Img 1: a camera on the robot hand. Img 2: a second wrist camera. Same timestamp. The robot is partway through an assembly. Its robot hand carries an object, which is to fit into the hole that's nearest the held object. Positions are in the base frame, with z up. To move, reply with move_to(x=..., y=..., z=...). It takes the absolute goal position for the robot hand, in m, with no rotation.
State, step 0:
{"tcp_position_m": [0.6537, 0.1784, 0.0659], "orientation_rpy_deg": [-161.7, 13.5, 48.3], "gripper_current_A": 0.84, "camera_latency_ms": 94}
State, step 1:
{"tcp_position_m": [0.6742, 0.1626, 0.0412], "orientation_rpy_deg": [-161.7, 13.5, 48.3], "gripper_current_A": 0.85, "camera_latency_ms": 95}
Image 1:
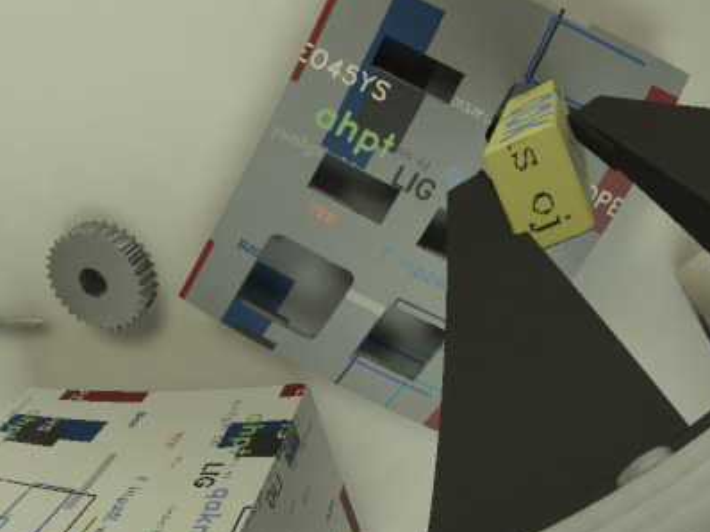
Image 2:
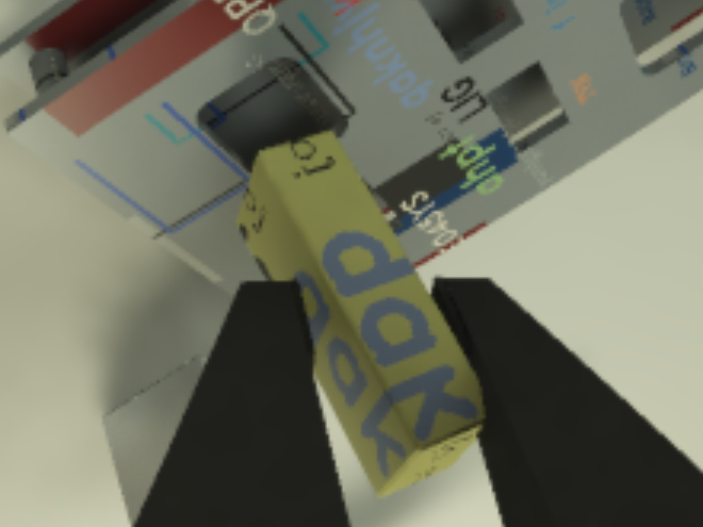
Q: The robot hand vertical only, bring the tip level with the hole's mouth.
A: move_to(x=0.6742, y=0.1626, z=0.0335)
